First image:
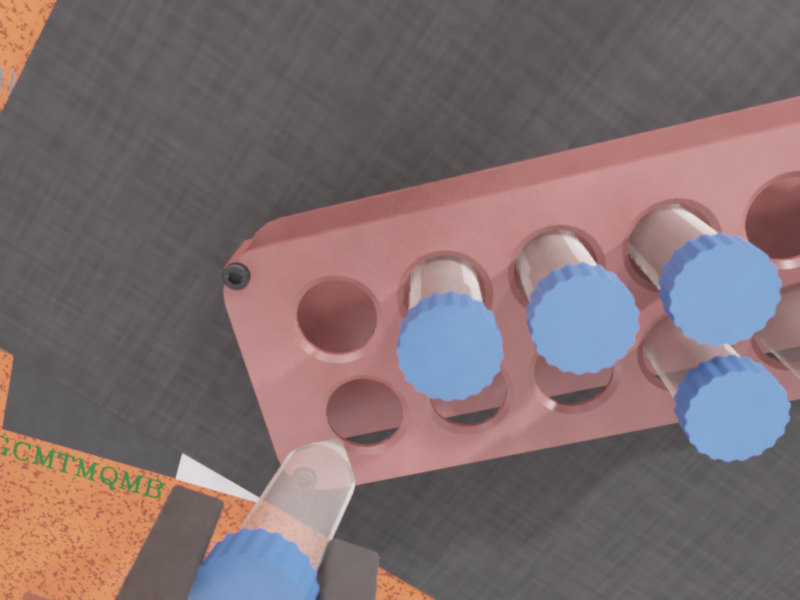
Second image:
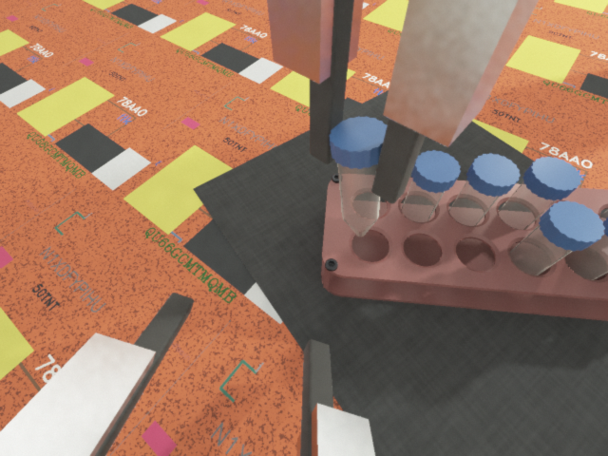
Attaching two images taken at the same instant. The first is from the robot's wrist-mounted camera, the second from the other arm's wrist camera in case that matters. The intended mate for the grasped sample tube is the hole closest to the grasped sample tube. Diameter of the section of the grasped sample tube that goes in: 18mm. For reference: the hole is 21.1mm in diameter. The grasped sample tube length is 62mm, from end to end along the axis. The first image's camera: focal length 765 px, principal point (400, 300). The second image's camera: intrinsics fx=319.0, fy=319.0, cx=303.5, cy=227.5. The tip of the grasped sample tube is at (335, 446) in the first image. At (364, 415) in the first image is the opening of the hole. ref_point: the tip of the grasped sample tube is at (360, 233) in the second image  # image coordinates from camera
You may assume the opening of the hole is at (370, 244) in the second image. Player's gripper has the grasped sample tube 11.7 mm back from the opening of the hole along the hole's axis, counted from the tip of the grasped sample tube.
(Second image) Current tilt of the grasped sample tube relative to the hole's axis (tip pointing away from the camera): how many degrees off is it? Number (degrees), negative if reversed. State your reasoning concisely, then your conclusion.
Tip at (360, 233)
50 mm back along its center line: (359, 159)
If it were straight, that would be at (376, 167)
The difference has a component of 6.3 px farther from the camera
At about 1.81 px/mm, that's 6.3 / 1.81 = 3.5 mm
Its back end leans asin(3.5 / 50) = 4° that way, so its tip points closer to the camera
Final answer: -4
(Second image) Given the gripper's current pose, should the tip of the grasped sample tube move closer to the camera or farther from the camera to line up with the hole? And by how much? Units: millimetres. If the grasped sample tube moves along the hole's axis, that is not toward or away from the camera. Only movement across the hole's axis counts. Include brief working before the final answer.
The second image: tip at (360, 233), hole at (370, 244)
The first image: tip at (335, 446), hole at (364, 415)
Let g be the gap along the axis, d the offset away from the second image's camera, and s the offset to the right in the second image
s ≈ -6.8 mm
In the second image it looks 3.7 mm out along the axis: 0.52 g + 0.85 d + 0.03 s = 3.7
In the first image it looks 8.8 mm out along the axis: 0.49 g - 0.86 d - 0.13 s = 8.8
Solving: g = 11.7 mm, d = -2.6 mm
Final answer: Farther, 2.6 mm
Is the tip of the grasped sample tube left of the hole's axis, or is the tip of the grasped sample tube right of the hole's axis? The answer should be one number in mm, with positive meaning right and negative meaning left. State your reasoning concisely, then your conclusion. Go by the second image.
Tip at (360, 233), hole at (370, 244)
Gap along the axis ≈ 11.7 mm
Pushed straight in, it lands at (358, 244)
Its miss has a component of 12.3 px left
Scale that way ≈ 1.81 px/mm
Offset = 12.3 / 1.81 = 6.8 mm
Final answer: -6.8
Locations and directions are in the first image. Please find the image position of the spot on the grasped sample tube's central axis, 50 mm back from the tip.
(270, 564)
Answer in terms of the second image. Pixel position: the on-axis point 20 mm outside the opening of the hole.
(376, 224)
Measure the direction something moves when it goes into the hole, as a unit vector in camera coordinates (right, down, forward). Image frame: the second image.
[0.02, 0.54, 0.84]
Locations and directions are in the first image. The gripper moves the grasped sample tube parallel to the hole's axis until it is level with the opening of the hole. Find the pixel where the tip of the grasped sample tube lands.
(339, 423)
